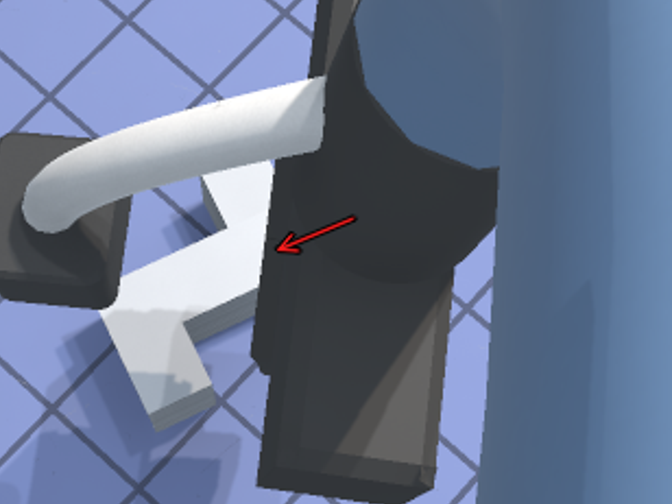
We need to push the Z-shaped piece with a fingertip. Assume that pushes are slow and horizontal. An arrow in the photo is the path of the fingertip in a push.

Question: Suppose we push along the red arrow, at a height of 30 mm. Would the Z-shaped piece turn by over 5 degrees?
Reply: No.
